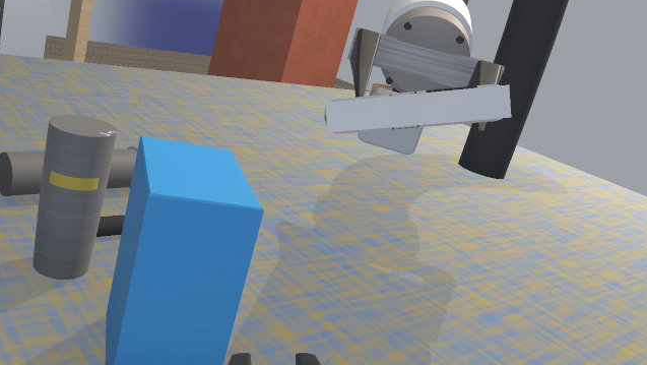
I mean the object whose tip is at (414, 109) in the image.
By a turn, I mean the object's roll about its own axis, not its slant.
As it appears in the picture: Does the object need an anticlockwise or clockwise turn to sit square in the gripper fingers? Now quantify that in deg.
21.4° clockwise
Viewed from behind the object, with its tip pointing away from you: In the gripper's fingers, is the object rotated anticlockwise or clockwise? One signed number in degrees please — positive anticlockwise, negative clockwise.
-21.4
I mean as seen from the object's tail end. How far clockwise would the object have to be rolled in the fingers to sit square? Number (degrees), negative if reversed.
-21.4
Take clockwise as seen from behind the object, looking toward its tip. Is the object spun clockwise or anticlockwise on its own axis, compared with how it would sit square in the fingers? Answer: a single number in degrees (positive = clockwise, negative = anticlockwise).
+21.4
